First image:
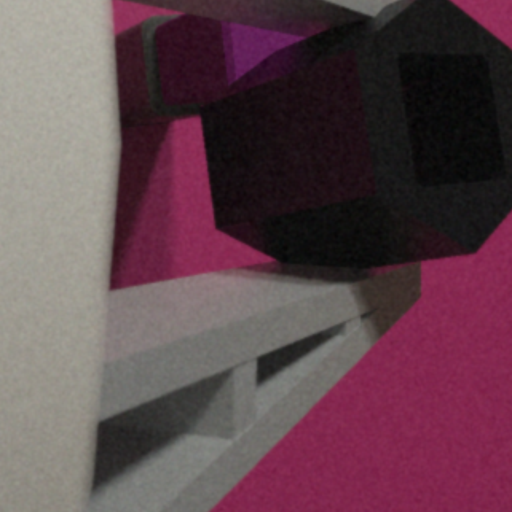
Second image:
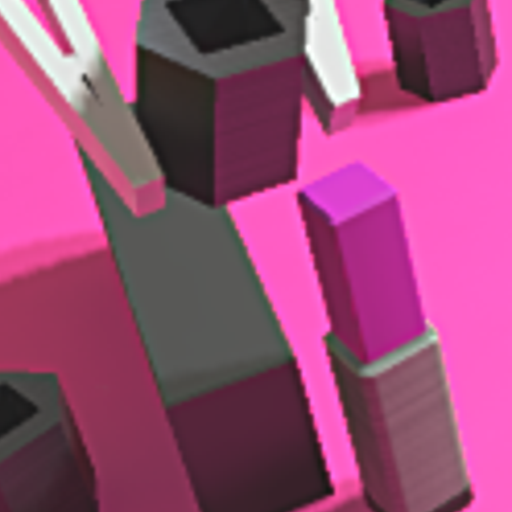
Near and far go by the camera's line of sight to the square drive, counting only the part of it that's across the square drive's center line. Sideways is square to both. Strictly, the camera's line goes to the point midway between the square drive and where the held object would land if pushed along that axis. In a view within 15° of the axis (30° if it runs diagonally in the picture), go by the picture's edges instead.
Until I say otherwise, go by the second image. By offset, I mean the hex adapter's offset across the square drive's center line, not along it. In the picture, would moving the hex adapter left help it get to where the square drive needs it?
No
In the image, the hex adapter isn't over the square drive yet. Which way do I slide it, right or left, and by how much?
Right, 16.7 mm
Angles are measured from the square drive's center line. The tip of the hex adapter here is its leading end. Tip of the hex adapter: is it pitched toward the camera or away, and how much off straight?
Away, 12°
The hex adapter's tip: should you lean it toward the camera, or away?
toward
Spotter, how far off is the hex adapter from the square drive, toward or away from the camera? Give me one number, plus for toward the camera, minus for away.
+0.7 mm
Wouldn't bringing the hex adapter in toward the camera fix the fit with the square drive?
No
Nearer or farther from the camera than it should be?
nearer
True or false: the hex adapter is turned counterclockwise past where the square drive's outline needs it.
False
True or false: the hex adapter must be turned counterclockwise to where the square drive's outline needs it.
True
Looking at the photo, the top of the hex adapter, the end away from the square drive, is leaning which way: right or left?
right
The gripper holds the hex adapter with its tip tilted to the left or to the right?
The tip is tilted to the left.
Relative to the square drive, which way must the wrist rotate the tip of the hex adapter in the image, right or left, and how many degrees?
Right, 12 degrees
